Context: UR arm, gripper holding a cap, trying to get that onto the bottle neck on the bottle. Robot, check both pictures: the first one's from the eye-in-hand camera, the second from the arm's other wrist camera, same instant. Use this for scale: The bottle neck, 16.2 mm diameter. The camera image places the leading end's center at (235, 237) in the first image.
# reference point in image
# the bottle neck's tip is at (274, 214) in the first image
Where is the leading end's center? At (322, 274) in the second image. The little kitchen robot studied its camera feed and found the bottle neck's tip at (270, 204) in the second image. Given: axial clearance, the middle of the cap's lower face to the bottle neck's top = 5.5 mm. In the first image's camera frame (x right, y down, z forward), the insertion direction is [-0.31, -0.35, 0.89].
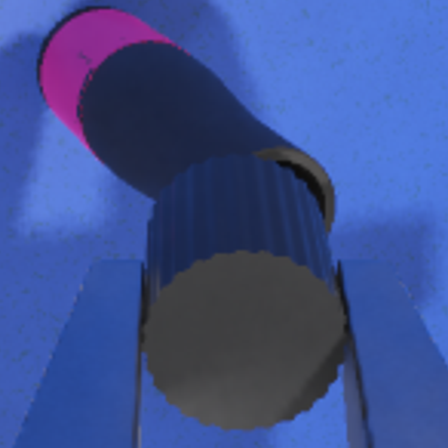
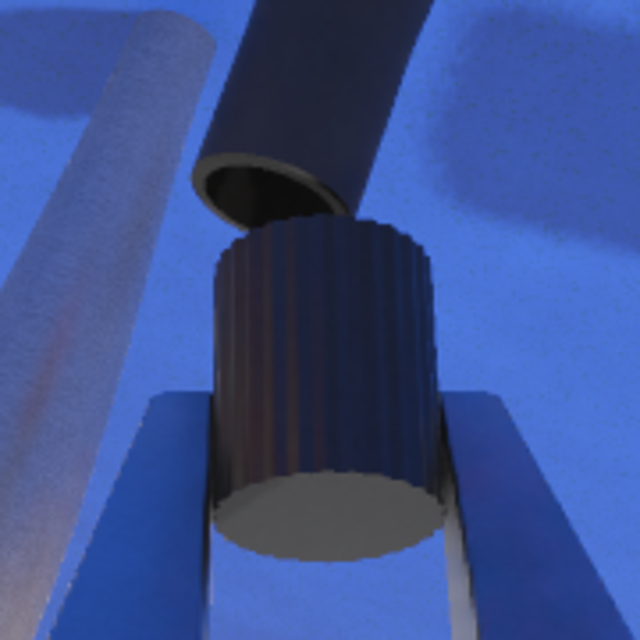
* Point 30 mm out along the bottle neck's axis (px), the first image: (383, 305)
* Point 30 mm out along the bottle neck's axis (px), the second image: (168, 490)
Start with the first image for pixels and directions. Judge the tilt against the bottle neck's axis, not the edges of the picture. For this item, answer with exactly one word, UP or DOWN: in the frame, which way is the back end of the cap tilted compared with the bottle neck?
DOWN
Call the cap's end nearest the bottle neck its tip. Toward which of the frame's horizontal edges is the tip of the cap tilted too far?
Toward the top edge
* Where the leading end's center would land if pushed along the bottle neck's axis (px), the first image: (219, 222)
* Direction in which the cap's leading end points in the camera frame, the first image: [0.00, -0.45, 0.89]
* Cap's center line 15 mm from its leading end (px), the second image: (325, 418)
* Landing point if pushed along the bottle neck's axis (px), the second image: (339, 223)
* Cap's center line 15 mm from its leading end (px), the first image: (240, 297)
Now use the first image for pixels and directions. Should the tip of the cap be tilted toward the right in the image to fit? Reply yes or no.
no
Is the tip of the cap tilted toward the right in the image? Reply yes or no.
yes
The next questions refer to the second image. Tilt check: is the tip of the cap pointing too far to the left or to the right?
left
